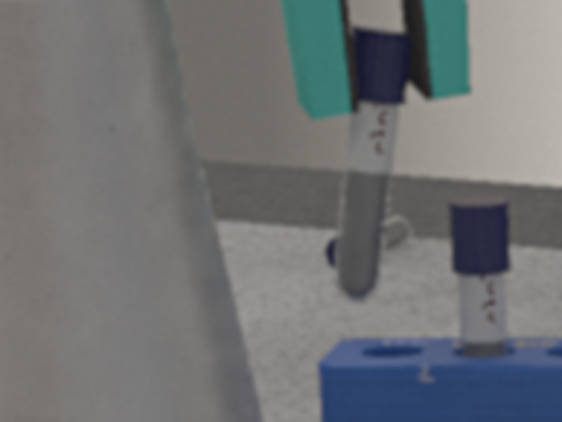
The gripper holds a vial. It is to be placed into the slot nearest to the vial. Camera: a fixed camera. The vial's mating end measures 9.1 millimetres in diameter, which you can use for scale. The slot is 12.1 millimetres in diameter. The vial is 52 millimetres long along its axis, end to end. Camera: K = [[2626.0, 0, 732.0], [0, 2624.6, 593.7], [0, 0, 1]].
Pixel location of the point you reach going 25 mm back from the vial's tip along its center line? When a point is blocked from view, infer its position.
(368, 172)
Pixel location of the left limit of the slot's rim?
(360, 352)
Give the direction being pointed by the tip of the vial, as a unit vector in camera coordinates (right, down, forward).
[-0.14, 0.96, 0.24]
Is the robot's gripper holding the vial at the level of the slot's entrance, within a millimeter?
no
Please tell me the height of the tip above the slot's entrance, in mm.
9.8
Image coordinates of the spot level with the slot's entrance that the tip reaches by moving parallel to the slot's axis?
(357, 352)
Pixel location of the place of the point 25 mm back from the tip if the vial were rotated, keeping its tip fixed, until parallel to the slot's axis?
(347, 171)
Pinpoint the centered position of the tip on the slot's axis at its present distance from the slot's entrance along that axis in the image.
(389, 301)
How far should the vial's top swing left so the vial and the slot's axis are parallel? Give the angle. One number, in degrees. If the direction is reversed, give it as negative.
+9
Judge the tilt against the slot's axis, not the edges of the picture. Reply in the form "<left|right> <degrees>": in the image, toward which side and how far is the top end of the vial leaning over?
right 9
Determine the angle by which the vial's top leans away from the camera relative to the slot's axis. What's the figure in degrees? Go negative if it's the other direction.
+2
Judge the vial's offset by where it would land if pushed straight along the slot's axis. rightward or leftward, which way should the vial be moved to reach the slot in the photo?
rightward
